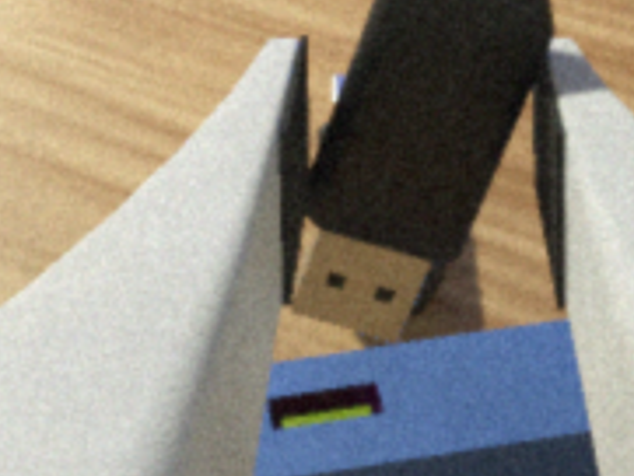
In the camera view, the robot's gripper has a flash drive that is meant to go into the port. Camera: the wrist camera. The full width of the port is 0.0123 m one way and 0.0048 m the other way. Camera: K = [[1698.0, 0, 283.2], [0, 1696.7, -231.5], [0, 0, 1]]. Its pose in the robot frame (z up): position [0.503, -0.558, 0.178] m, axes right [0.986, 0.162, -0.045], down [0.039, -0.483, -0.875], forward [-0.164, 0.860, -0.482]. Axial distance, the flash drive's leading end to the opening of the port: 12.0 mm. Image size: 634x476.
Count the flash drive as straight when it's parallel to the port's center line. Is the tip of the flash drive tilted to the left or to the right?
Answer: The tip is tilted to the left.
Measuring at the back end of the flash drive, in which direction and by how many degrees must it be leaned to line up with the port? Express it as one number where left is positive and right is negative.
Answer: +20°
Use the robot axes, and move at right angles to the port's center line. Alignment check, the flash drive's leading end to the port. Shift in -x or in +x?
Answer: -x
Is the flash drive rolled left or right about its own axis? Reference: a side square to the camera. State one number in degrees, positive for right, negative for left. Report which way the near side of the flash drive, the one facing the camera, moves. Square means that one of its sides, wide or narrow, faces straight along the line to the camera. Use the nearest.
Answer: +13
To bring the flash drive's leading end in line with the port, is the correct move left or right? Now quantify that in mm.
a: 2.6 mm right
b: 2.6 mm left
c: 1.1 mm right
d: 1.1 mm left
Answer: b
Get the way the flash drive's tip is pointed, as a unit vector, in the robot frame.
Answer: [-0.31, -0.15, -0.94]
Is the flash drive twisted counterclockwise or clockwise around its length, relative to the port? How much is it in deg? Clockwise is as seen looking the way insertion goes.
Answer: Clockwise, 12°
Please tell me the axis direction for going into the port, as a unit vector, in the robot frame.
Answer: [0.03, -0.10, -0.99]
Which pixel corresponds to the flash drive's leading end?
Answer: (344, 315)
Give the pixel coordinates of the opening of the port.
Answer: (325, 405)
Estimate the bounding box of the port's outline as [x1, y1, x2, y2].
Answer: [266, 381, 385, 430]
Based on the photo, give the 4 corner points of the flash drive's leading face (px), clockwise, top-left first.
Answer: (291, 285), (397, 316), (397, 345), (288, 313)
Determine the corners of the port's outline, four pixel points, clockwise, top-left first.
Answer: (266, 398), (376, 381), (385, 413), (272, 430)
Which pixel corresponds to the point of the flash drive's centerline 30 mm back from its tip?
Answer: (435, 86)
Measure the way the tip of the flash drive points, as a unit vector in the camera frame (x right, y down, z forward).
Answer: [-0.29, 0.88, 0.37]
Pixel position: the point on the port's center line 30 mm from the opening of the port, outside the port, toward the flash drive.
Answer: (310, 178)
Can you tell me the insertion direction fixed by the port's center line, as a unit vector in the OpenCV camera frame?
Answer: [0.06, 0.92, 0.39]
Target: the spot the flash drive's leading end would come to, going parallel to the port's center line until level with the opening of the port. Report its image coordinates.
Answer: (349, 401)
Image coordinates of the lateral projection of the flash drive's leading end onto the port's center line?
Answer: (319, 318)
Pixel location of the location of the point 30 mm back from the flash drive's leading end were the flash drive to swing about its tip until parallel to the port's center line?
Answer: (330, 76)
